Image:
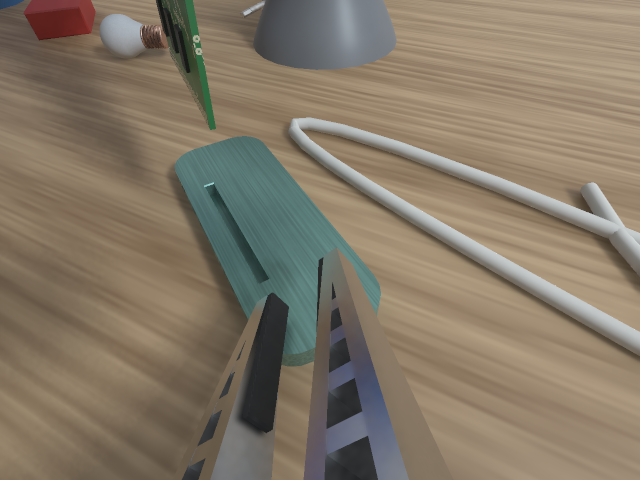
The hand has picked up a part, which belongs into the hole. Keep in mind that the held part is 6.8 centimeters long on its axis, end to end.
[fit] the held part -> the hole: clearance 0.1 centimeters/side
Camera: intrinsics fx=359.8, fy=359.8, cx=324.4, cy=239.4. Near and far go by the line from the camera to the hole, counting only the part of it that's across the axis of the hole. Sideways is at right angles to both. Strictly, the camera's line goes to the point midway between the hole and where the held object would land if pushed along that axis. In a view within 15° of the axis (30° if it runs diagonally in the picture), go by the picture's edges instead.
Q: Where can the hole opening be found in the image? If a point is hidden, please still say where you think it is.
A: (233, 226)

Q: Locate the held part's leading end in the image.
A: (190, 88)

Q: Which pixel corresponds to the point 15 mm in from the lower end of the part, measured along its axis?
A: (179, 35)

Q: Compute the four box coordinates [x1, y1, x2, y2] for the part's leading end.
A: [171, 56, 215, 129]

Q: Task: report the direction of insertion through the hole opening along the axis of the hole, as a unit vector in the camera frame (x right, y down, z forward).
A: [0.02, 0.67, 0.74]

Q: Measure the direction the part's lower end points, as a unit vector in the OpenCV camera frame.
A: [-0.06, 0.67, 0.74]

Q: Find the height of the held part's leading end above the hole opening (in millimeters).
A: 39.6

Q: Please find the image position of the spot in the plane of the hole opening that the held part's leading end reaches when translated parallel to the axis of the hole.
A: (220, 186)

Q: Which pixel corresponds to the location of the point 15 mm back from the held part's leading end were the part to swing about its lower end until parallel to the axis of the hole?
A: (174, 36)

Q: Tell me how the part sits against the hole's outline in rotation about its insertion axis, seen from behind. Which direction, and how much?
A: Clockwise, 3 degrees

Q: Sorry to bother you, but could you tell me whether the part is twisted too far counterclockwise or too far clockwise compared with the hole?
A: Clockwise

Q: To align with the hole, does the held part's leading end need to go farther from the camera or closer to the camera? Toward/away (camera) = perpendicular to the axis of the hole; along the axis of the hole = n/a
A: Closer

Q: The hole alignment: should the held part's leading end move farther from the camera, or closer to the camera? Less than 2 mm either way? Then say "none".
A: Closer

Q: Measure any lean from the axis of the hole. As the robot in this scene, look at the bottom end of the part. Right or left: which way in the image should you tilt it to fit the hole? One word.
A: right
